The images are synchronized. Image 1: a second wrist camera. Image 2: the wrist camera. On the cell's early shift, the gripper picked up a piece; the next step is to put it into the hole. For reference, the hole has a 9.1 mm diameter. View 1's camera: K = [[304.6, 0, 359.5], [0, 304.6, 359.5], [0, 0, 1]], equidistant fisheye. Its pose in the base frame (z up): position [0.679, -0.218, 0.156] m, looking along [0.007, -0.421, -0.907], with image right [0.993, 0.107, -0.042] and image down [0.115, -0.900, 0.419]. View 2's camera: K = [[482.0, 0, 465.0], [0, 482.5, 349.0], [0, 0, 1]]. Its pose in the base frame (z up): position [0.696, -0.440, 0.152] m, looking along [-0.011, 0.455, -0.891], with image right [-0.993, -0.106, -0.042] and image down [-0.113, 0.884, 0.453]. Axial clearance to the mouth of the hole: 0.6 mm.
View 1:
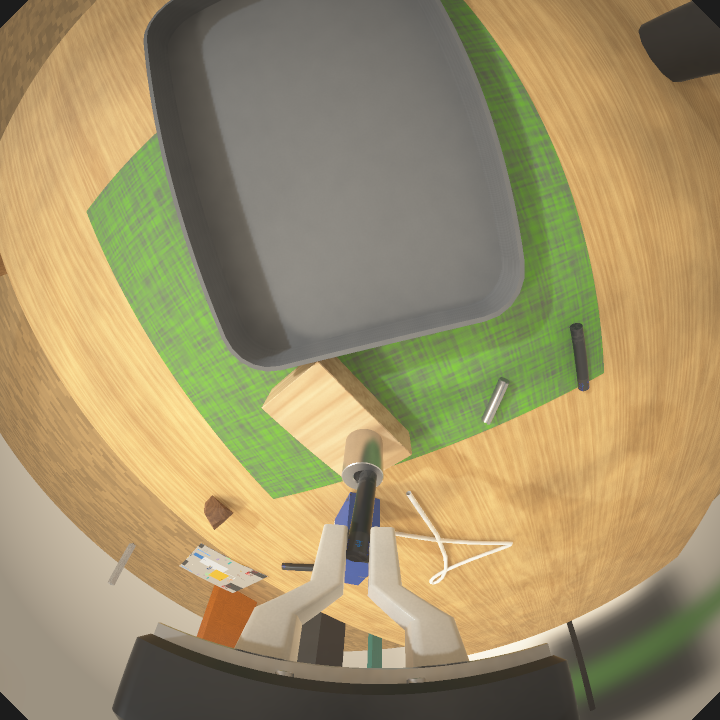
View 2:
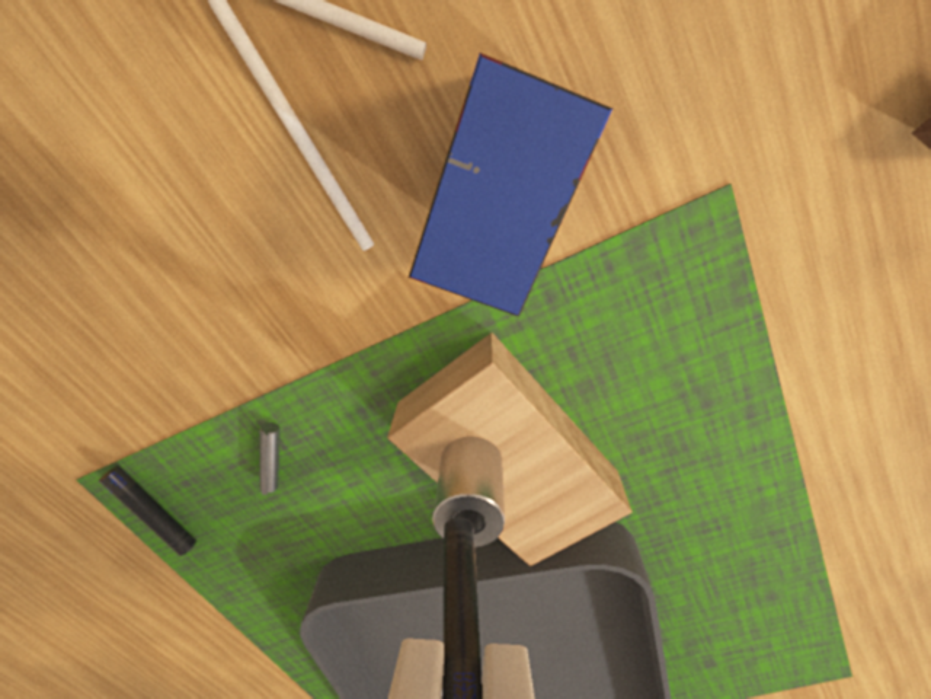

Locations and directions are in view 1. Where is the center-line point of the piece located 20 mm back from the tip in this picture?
(364, 505)

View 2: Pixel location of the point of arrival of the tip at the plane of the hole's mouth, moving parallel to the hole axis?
(458, 525)

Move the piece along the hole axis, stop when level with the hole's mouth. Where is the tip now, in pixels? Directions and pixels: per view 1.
(368, 475)

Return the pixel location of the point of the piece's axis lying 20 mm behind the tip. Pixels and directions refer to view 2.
(460, 592)

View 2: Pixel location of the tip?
(458, 527)

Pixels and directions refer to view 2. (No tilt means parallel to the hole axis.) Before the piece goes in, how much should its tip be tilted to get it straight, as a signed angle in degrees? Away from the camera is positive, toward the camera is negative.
+3.8°

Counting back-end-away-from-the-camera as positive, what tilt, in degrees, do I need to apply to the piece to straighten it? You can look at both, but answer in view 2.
-3.8 degrees

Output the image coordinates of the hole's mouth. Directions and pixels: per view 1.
(362, 477)

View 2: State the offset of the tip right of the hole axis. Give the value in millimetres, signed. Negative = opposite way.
-3

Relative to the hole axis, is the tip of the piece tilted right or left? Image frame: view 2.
Left

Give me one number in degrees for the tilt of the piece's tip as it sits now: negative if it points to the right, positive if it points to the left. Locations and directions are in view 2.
+4.4°

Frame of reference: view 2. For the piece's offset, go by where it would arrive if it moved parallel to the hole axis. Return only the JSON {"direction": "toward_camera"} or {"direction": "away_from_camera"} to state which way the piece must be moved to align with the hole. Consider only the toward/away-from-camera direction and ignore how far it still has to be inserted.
{"direction": "toward_camera"}

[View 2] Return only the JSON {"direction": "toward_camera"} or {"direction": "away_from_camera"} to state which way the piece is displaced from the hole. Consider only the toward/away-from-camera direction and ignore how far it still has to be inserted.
{"direction": "away_from_camera"}

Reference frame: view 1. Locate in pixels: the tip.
(368, 476)

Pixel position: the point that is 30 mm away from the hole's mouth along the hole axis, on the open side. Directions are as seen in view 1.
(359, 526)

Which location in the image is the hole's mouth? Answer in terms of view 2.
(468, 522)

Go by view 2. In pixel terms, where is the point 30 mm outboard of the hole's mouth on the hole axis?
(464, 620)

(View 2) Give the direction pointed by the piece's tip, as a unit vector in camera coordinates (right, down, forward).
[-0.03, -0.51, 0.86]

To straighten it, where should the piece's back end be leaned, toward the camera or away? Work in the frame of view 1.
It should be leaned away from the camera.

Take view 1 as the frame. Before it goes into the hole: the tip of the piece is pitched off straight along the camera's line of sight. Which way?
Away from the lens
